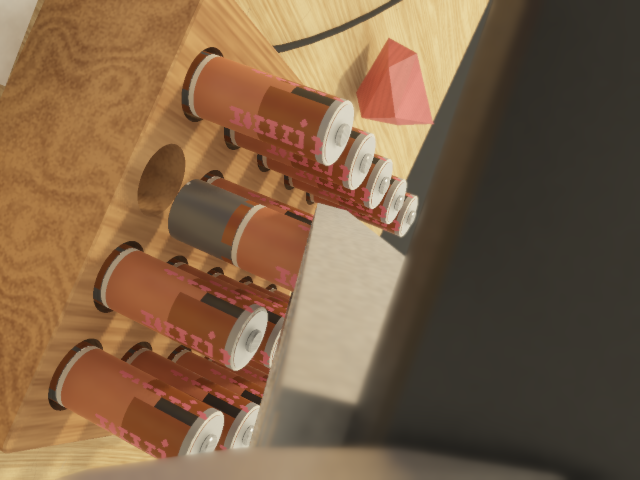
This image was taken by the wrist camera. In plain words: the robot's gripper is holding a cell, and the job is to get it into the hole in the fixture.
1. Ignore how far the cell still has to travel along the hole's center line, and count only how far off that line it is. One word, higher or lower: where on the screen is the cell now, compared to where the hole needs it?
lower
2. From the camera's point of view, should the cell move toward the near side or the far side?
Toward the near side.
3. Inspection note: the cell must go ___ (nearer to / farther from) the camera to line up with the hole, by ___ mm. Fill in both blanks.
Nearer to, 1.5 mm
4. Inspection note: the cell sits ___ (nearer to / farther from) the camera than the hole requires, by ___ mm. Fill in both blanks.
Farther from, 1.5 mm
